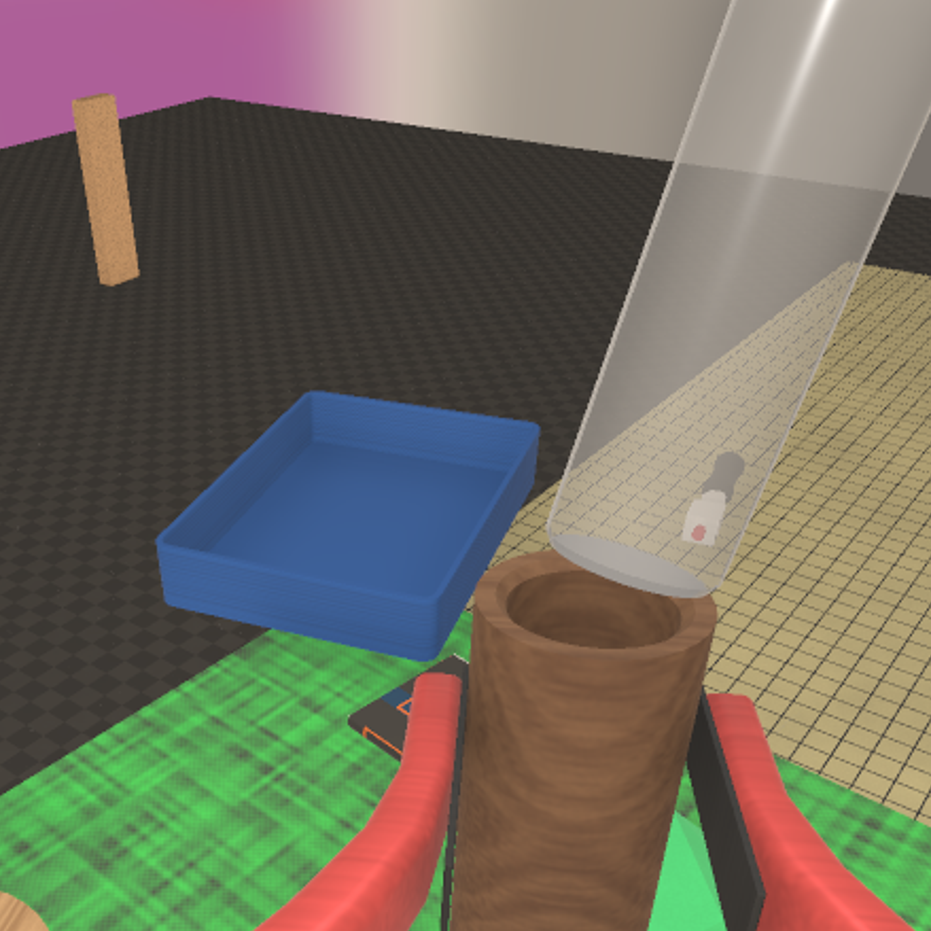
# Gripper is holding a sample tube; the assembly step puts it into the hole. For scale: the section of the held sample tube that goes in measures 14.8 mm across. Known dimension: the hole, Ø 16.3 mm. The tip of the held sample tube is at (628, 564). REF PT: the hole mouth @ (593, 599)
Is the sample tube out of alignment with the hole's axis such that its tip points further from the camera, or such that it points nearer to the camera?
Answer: Nearer

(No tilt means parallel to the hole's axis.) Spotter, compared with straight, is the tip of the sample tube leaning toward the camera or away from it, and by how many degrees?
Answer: Toward the camera, 11°
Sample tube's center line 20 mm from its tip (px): (728, 311)
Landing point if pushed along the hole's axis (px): (613, 653)
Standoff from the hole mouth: 8.4 mm
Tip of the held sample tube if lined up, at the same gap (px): (606, 515)
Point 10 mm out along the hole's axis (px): (608, 499)

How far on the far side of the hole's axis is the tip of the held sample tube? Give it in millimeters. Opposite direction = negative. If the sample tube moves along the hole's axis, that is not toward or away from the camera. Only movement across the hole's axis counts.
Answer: -9.6

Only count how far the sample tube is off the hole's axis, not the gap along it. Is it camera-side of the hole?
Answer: Yes.
